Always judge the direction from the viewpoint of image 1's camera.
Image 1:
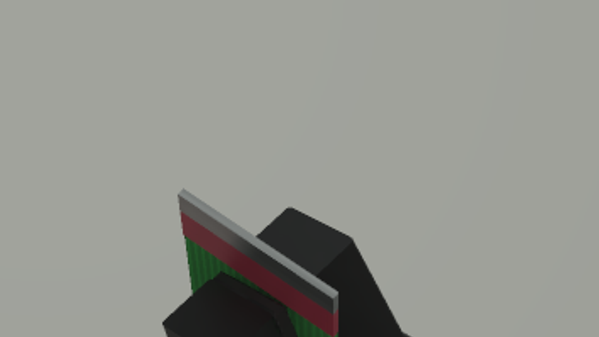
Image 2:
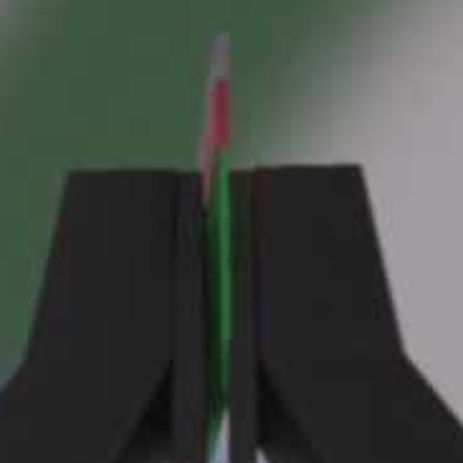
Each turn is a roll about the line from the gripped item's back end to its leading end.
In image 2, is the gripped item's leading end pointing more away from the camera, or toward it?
Away

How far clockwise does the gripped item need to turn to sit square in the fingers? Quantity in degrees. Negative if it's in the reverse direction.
5.5
